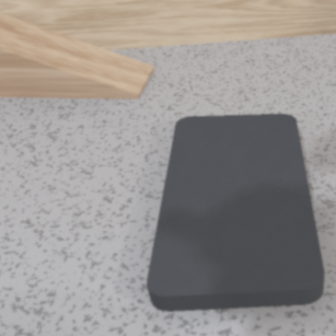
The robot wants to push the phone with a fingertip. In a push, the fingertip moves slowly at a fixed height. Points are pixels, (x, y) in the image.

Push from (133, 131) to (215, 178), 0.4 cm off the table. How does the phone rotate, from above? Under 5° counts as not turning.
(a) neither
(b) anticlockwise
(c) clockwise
c
